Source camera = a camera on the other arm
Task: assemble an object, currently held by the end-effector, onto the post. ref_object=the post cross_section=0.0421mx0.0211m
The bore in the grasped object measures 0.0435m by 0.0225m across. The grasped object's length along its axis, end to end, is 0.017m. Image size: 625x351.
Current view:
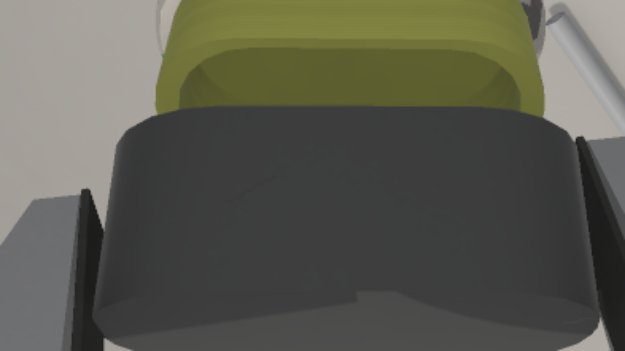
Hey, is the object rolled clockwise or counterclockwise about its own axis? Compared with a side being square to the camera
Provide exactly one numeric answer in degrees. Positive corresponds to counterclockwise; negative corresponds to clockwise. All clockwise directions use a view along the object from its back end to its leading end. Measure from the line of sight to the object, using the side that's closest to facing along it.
0
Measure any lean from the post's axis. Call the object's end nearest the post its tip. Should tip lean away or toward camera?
away
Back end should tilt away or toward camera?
toward
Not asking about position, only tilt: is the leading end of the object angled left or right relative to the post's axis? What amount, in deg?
0°
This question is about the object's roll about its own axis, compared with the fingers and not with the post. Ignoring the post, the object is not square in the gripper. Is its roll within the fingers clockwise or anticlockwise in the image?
Anticlockwise
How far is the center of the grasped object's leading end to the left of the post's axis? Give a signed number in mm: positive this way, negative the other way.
0.3
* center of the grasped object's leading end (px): (347, 162)
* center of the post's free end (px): (350, 114)
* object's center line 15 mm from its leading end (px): (347, 307)
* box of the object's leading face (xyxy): [118, 104, 576, 208]
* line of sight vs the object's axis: 66°
